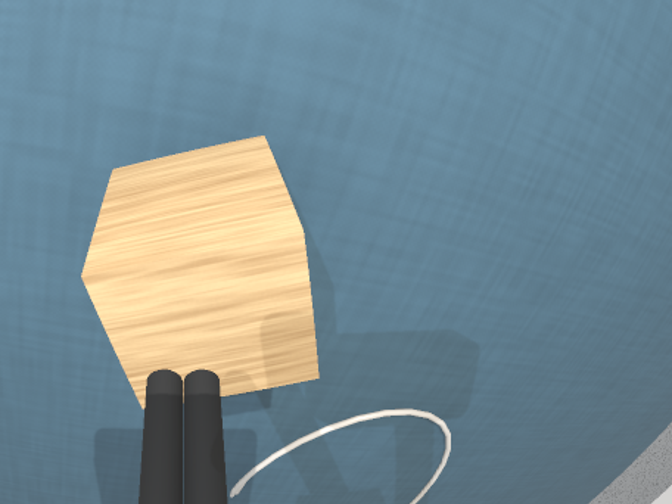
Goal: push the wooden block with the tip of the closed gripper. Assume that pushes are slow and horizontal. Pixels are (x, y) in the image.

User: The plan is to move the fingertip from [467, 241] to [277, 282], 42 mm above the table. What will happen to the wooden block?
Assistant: It slides along with almost no turn.
